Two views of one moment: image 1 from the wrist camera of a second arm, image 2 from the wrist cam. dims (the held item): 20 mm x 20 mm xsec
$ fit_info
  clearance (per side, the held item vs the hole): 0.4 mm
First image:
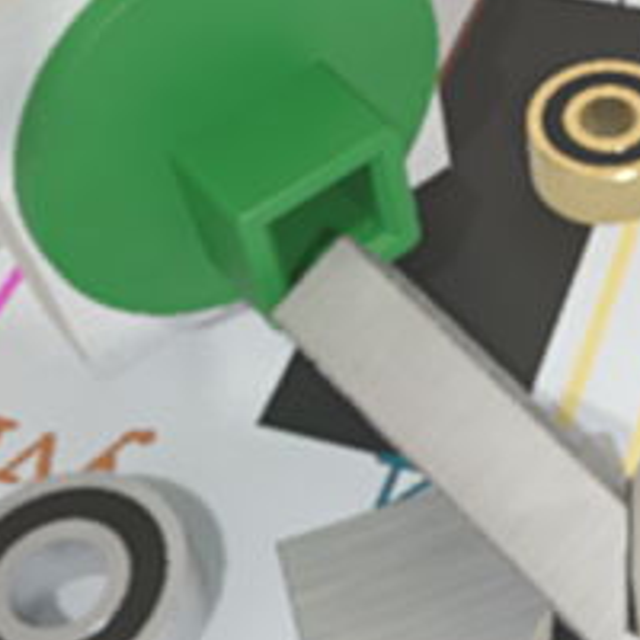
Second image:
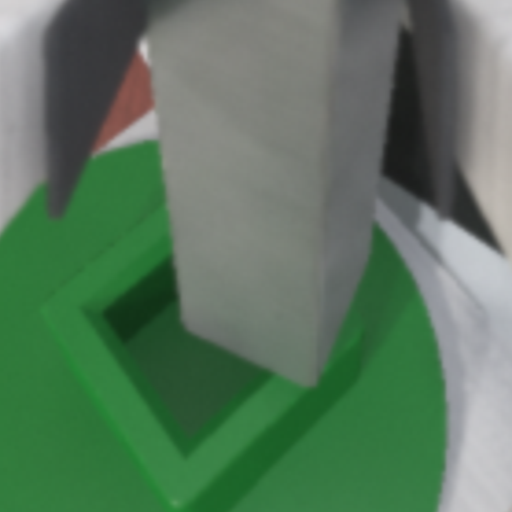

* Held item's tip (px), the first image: [333, 291]
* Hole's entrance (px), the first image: [336, 232]
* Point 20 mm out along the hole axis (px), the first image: [403, 298]
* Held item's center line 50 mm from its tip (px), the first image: [516, 471]
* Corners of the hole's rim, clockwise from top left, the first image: [275, 226], [375, 164], [391, 238], [298, 299]
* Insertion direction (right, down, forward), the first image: [-0.68, -0.56, 0.47]
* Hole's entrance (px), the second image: [204, 314]
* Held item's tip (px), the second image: [278, 287]
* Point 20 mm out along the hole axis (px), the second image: [194, 261]
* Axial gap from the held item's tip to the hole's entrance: 4 mm
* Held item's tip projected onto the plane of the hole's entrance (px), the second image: [278, 296]
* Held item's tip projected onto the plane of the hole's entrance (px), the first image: [322, 279]
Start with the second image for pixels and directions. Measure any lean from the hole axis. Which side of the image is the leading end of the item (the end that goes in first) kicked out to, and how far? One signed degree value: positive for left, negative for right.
2°
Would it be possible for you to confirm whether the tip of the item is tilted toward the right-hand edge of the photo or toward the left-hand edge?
It is tilted toward the left-hand edge.
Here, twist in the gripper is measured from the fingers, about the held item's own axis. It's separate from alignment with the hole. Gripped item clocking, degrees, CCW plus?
-23°
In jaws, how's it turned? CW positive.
+23°
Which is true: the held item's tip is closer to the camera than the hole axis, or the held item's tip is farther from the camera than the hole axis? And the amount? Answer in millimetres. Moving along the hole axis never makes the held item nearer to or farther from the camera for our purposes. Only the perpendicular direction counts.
0 mm
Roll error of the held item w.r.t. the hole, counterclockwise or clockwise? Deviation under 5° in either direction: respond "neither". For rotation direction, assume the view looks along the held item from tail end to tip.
Counterclockwise
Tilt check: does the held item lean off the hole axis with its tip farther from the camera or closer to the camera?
Closer
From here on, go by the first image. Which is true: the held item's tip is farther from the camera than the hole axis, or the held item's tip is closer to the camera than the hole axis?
Farther
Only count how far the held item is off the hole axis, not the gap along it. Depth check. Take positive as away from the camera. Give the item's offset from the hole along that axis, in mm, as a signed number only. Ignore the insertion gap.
+7
